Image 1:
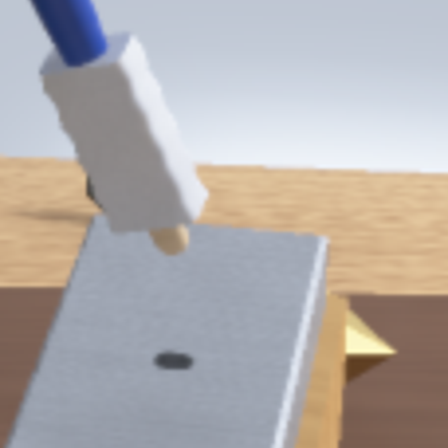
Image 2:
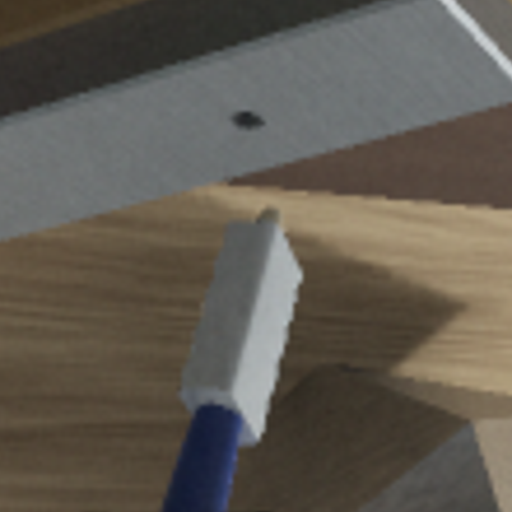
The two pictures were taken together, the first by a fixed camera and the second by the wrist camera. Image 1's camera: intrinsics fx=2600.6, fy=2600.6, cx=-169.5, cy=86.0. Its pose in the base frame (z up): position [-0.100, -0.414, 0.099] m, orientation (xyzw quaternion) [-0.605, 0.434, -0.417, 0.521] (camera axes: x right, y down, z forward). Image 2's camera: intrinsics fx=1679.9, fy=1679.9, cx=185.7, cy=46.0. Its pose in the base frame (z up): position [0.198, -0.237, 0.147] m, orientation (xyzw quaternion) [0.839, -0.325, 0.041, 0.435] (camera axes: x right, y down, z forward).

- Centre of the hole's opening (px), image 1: (173, 361)
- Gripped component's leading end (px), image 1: (175, 249)
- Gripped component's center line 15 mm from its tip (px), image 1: (121, 131)
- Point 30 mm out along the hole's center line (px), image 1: (175, 101)
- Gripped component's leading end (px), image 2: (274, 214)
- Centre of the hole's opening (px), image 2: (247, 120)
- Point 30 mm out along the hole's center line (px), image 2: (261, 394)
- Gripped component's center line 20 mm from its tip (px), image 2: (229, 377)
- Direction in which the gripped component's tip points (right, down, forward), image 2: [0.25, -0.70, 0.67]
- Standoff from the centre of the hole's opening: 12 mm
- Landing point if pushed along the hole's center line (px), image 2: (268, 113)
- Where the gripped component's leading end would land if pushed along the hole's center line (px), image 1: (175, 346)
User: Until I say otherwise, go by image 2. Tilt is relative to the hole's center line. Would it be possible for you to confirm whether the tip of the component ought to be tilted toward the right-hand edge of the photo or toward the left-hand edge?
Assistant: It ought to be tilted toward the left-hand edge.
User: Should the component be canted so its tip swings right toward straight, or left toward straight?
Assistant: Left
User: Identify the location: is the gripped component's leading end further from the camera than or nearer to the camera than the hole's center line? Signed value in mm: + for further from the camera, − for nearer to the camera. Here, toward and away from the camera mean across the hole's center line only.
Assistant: -1
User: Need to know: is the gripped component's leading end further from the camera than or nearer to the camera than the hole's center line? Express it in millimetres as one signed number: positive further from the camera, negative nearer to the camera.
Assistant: -1
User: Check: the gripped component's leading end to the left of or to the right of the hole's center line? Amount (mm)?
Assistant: 2 mm right
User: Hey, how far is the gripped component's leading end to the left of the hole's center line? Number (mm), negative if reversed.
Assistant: -2
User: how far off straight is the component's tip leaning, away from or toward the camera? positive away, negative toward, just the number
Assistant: +15°
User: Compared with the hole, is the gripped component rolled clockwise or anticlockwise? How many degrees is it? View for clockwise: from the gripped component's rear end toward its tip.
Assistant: Unclear from this view: probably between 29° clockwise and 3° anticlockwise. I'd look again from closer, or from another side.
